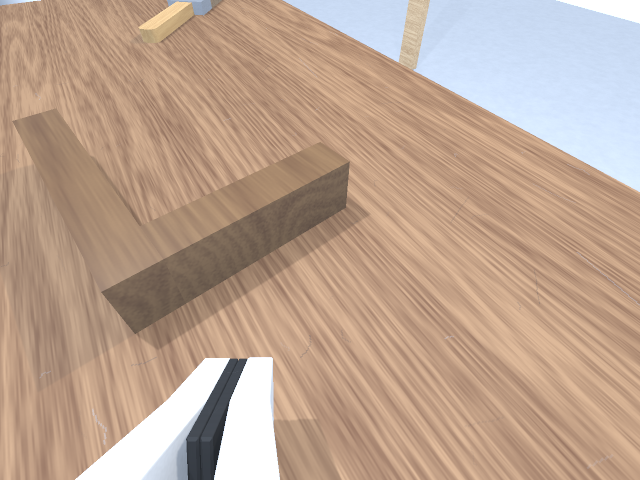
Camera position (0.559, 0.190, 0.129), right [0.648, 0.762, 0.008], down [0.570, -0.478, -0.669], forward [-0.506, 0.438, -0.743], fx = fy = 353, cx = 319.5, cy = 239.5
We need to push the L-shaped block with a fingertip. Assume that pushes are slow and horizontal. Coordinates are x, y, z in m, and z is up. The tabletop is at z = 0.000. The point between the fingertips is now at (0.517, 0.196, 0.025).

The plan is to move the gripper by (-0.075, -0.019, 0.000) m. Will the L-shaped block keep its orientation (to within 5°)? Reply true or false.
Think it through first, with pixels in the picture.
The push goes from (239, 390) to (89, 266).
In the picture, it goes mostly left.
The center of mass is at (154, 206). Projected to the push's height, it's at (147, 191).
The push's line passes below the center of mass.
Pushing left, below the center of mass, turns it clockwise.
Answer: false

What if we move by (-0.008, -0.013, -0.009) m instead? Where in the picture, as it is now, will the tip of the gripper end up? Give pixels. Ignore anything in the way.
(194, 407)

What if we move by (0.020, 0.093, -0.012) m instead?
(470, 285)

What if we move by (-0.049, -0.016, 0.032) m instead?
(74, 245)

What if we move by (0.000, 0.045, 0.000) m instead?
(352, 302)

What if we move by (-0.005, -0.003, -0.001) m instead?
(222, 383)
